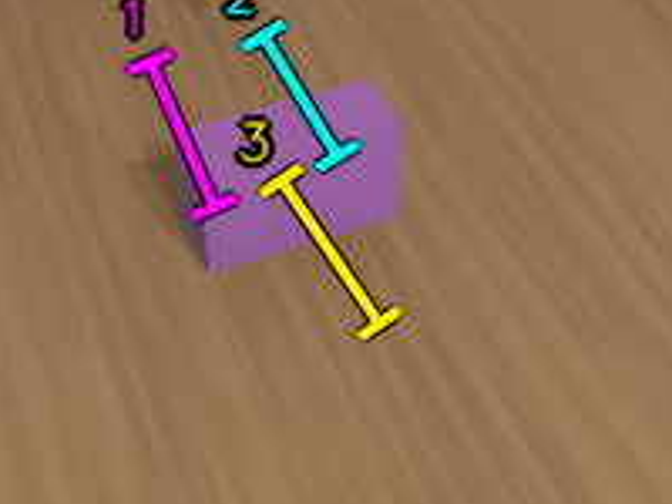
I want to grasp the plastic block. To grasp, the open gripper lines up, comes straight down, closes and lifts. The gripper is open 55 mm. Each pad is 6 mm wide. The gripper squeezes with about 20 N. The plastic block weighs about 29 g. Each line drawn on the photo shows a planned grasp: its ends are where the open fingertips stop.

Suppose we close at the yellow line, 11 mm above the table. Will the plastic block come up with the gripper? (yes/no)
no
